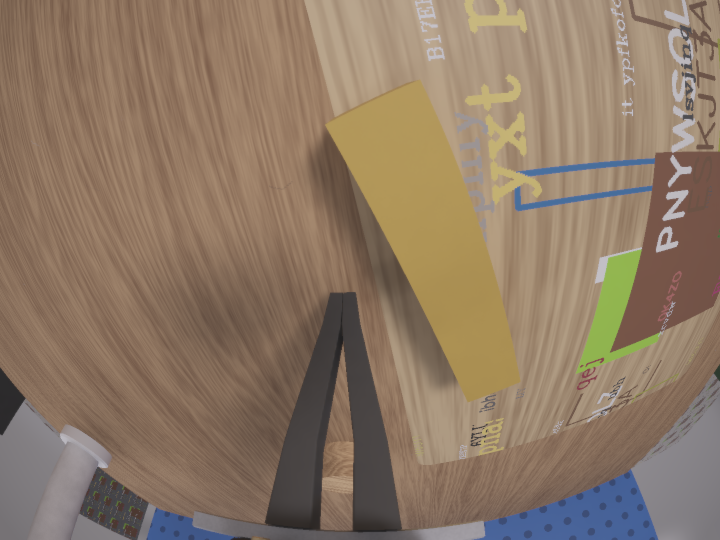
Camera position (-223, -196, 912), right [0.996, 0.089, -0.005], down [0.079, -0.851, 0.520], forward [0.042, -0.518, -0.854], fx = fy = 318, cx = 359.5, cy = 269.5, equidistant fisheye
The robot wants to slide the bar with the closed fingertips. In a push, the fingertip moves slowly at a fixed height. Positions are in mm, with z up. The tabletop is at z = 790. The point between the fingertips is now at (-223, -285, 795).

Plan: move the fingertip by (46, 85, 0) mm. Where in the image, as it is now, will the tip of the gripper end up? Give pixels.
(484, 124)

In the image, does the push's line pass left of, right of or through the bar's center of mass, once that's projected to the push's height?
Left of it

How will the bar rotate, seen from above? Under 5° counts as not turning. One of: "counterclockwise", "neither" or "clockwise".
clockwise

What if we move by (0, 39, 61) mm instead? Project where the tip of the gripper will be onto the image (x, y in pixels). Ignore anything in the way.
(341, 327)
